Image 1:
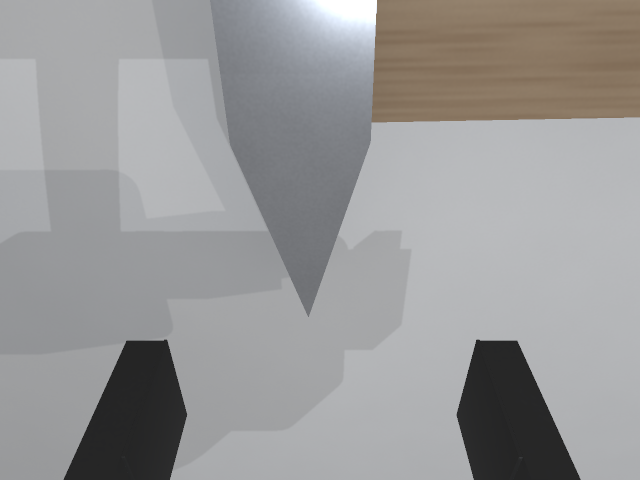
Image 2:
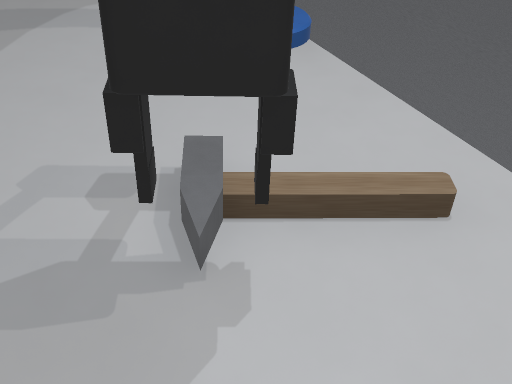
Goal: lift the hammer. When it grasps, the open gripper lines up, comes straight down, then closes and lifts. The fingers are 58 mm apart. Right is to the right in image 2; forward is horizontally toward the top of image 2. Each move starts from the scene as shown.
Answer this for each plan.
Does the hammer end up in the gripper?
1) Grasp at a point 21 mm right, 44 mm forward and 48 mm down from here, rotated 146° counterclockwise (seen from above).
No
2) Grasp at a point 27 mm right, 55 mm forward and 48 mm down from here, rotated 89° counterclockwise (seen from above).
Yes
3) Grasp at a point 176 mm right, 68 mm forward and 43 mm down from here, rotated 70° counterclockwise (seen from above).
No
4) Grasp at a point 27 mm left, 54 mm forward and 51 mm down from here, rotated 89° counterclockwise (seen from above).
No
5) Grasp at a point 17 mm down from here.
No
